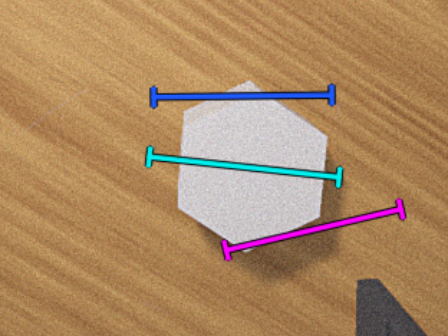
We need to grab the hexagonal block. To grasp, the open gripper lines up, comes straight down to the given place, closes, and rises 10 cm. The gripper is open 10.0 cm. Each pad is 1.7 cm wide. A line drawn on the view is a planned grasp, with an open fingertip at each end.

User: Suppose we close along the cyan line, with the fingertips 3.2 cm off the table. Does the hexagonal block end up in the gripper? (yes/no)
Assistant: yes
